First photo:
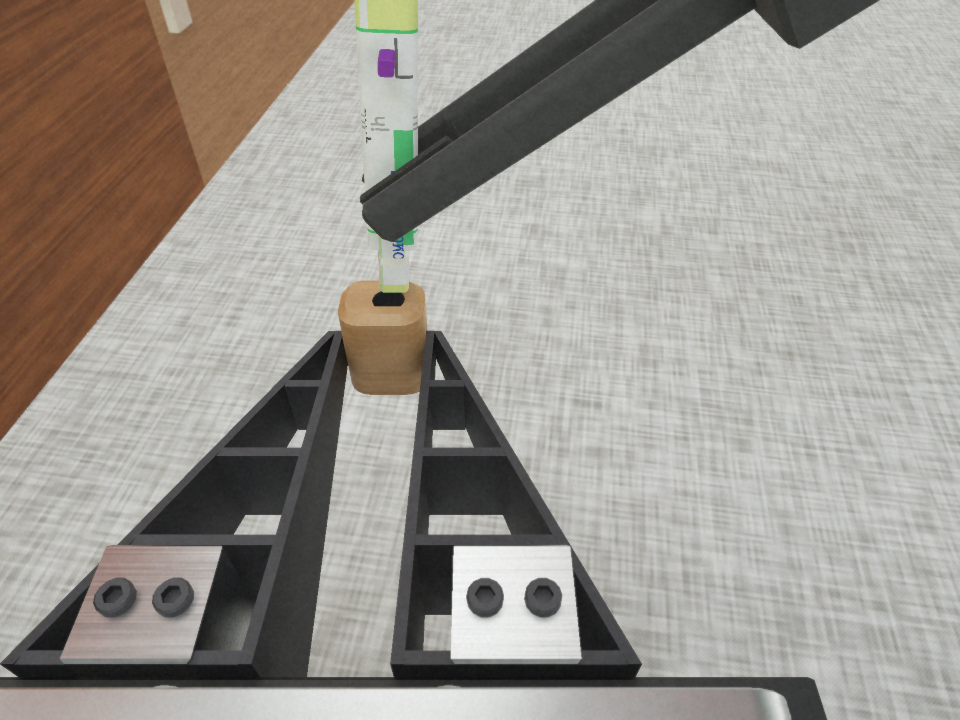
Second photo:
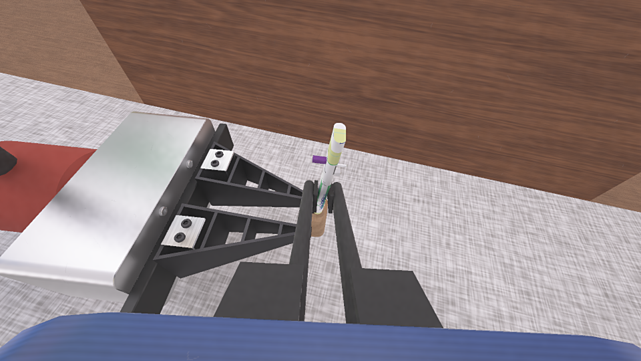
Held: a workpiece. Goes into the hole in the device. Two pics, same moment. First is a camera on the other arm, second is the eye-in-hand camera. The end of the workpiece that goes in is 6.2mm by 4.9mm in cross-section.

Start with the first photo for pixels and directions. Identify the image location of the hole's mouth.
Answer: (388, 299)
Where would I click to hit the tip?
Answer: (394, 287)
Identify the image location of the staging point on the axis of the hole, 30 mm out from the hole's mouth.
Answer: (372, 170)
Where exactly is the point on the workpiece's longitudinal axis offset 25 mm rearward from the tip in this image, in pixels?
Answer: (391, 176)
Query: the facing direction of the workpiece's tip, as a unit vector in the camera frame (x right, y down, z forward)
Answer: [-0.06, 0.76, 0.65]
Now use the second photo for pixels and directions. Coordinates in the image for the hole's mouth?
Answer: (313, 208)
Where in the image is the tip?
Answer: (317, 209)
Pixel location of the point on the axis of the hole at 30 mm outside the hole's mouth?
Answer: (315, 177)
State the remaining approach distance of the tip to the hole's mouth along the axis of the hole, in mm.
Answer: 1.4 mm
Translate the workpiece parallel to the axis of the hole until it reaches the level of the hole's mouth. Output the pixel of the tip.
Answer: (317, 210)
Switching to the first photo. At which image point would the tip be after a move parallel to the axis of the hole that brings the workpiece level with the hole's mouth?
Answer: (394, 293)
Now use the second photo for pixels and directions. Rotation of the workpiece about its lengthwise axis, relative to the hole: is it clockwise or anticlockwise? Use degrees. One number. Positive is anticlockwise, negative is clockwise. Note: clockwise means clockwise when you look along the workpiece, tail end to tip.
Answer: 4
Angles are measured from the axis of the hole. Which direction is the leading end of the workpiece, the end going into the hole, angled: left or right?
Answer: left
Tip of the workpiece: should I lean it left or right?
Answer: Right.
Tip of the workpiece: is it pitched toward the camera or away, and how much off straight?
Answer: Away, 4°
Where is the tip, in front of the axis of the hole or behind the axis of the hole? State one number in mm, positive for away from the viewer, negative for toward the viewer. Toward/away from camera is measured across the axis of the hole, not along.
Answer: -1.3
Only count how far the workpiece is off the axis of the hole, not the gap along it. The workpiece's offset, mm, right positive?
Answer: 2.1 mm
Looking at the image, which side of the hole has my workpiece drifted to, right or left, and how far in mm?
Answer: Right, 2.1 mm
